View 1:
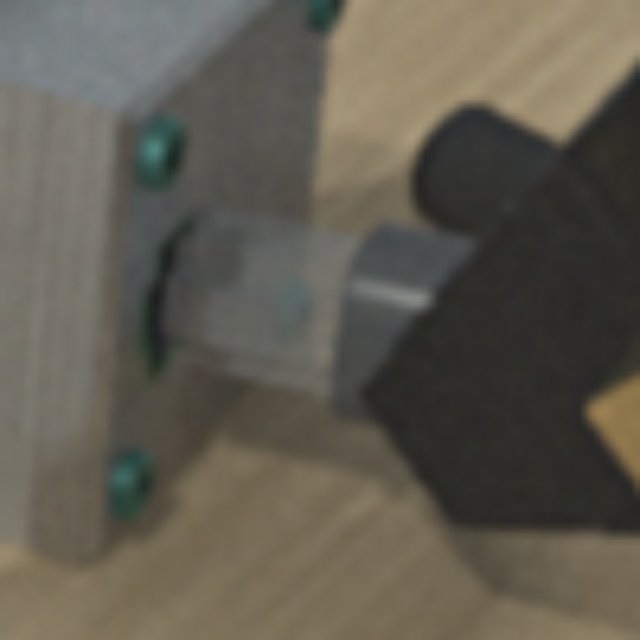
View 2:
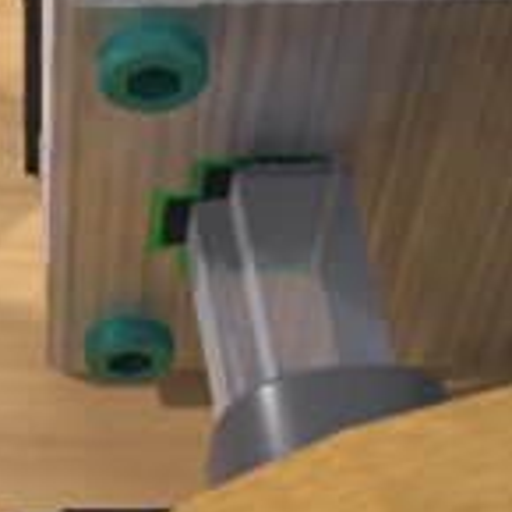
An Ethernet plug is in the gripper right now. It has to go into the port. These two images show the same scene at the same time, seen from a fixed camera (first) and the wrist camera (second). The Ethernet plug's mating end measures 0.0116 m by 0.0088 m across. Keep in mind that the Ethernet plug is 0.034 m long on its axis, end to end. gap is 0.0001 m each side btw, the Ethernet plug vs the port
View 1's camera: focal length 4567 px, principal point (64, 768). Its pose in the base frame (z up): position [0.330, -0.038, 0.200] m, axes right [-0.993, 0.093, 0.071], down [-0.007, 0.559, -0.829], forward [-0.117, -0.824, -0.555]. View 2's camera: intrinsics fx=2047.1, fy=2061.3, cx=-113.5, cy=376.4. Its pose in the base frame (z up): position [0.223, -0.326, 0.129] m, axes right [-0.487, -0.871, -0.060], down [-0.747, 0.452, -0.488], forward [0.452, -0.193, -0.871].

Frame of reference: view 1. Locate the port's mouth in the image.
(171, 297)
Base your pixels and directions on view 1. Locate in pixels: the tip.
(183, 280)
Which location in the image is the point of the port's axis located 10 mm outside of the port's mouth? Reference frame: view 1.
(280, 327)
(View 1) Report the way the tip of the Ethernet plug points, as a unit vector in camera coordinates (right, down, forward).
[-0.94, -0.24, 0.23]
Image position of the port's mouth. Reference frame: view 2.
(252, 219)
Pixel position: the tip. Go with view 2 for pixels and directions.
(277, 215)
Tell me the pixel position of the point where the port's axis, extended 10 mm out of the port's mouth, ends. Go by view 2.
(265, 360)
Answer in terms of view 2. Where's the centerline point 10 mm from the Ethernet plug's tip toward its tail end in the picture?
(306, 356)
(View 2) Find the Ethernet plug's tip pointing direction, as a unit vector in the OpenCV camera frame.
[-0.08, -0.87, 0.49]
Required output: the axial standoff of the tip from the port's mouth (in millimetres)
0.4 mm
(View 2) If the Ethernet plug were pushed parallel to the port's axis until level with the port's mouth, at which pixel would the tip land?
(276, 209)
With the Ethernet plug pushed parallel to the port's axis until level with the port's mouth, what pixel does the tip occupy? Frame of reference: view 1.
(178, 279)
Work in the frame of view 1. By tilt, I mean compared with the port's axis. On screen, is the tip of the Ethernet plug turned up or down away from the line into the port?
down
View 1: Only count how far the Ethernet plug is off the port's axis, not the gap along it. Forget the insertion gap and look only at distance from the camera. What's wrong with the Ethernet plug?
Too far from the camera.
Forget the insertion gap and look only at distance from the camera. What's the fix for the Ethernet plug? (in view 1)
Move it toward the camera.
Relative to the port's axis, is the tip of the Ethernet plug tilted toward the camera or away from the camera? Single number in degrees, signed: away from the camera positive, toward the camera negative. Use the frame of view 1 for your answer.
-5
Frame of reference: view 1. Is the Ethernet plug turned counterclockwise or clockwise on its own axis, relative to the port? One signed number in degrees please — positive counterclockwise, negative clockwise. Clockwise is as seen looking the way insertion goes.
-1
